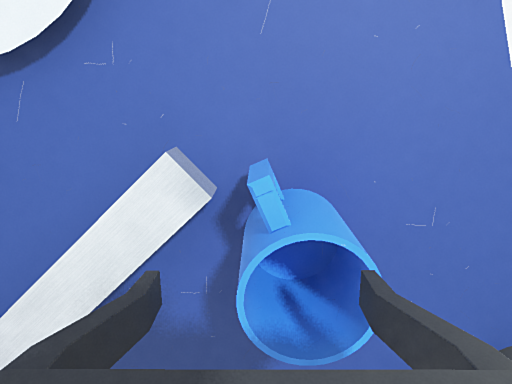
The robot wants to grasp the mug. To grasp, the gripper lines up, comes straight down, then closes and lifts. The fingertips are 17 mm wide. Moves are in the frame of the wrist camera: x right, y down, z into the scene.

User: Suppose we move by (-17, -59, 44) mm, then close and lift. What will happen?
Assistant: A finger catches its edge, and pushes it aside.
